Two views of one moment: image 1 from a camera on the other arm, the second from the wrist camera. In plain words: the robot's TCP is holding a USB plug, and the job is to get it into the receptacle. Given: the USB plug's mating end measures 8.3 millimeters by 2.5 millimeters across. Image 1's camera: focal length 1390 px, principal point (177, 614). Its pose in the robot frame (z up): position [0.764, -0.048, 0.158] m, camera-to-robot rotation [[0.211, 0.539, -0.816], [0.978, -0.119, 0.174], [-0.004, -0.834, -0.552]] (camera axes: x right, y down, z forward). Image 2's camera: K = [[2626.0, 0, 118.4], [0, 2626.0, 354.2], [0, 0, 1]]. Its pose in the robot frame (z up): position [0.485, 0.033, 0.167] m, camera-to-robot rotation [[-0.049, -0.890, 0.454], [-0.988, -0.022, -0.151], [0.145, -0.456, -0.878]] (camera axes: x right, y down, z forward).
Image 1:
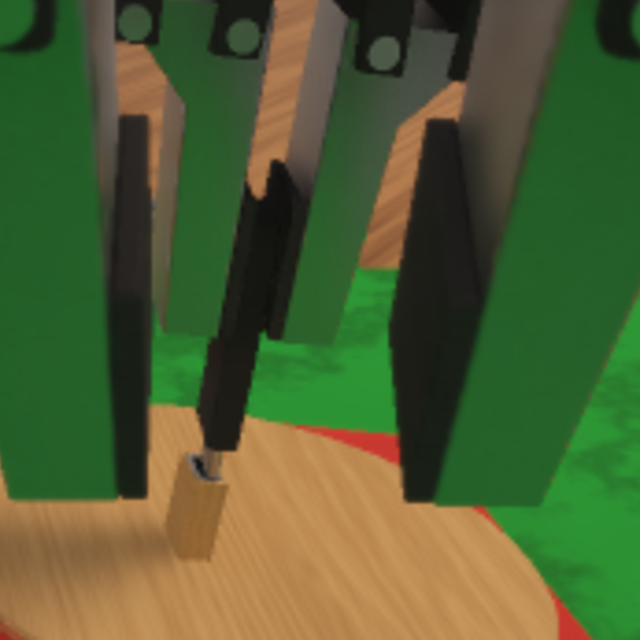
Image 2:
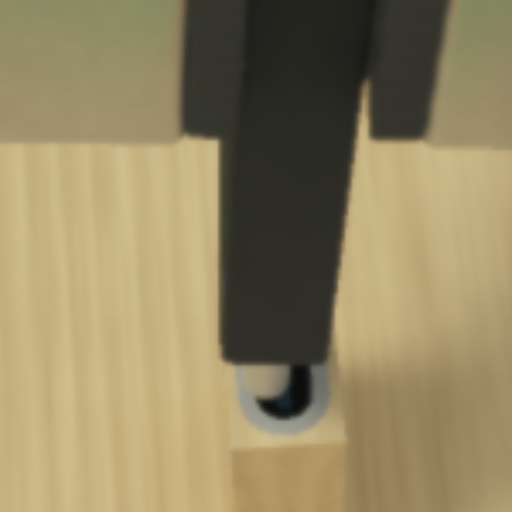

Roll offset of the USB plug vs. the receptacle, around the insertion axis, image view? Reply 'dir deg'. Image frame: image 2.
cw 3
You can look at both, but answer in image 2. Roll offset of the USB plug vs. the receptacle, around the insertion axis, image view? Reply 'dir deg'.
cw 3
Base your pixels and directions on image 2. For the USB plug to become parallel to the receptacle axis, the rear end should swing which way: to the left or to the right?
left
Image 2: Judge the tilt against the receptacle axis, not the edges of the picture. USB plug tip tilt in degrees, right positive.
-3
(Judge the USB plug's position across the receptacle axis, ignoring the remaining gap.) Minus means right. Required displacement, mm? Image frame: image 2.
-0.8 mm
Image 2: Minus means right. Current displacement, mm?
0.8 mm
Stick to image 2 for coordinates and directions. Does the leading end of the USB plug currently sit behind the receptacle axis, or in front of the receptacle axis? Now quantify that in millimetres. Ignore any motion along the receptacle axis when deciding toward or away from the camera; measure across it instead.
0.4 mm behind
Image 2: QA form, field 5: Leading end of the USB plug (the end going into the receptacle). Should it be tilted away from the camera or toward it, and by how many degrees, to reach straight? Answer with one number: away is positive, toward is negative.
6°
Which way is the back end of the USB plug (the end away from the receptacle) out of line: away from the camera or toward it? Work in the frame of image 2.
Away from the camera
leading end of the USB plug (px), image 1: (209, 466)
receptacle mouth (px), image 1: (204, 467)
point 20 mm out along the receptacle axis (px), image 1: (228, 363)
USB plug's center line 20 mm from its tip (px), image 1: (228, 365)
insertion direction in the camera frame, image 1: [-0.19, 0.84, 0.51]
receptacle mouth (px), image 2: (279, 346)
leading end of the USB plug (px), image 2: (264, 335)
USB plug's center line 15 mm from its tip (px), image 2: (279, 171)
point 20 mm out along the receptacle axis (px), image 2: (278, 155)
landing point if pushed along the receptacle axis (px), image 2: (264, 340)
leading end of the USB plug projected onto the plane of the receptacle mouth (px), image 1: (209, 469)
